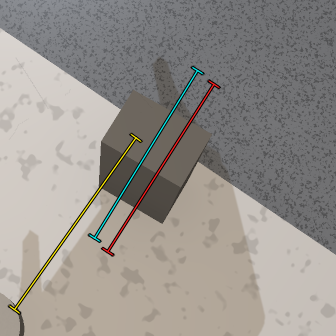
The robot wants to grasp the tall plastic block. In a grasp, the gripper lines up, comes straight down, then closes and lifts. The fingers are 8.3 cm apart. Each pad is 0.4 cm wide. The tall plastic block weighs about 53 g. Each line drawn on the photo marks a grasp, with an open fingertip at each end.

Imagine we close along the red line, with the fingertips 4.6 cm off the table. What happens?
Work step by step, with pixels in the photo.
Open fingertips: (107, 251) and (214, 84)
Way in: clear.
The fingers overlap it by 2.7 cm from their tips.
Width at the pads: 2.3 cm
Once gripped, the pads press on it head-on.
Weight: about 53 g
Center of mass: (149, 163), 0.6 cm horizontally from the middle of where it's gripped
The pads can hold that.
Answer: It's held firmly, and lifts cleanly.
